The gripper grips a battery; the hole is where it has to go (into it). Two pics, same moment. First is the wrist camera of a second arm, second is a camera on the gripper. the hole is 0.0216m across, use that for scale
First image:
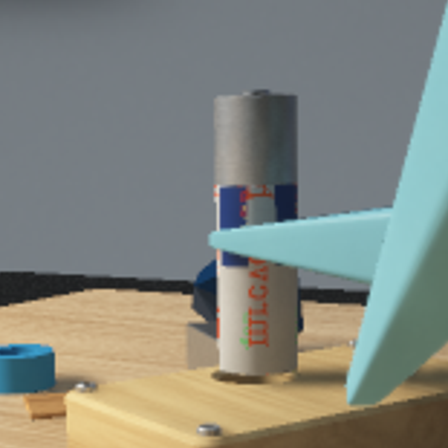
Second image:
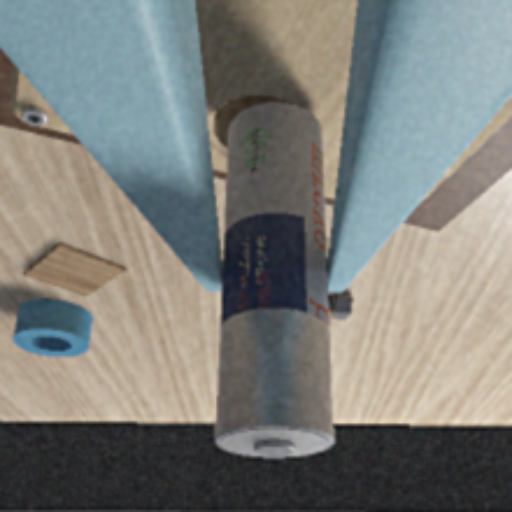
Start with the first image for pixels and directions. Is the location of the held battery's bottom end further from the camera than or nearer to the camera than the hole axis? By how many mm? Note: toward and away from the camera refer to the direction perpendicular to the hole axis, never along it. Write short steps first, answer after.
The first image: leading end at (258, 368), hole at (255, 374)
The second image: leading end at (275, 133), hole at (259, 133)
Let g be the gap along the axis, d the offset away from the first image's camera, and s the offset to the right in the first image
s ≈ 0.8 mm
In the first image it looks 1.6 mm out along the axis: 0.98 g + 0.21 d = 1.6
In the second image it looks 3.6 mm across the axis (right is positive): -0.84 d - 0.53 s = 3.6
Solving: g = 2.7 mm, d = -4.8 mm
Answer: 4.8 mm nearer
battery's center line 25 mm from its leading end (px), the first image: (257, 274)
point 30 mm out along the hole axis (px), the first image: (254, 264)
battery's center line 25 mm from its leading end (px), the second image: (275, 228)
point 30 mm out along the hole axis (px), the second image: (257, 245)
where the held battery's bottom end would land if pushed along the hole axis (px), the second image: (275, 124)
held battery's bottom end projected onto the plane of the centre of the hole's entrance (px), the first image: (258, 378)
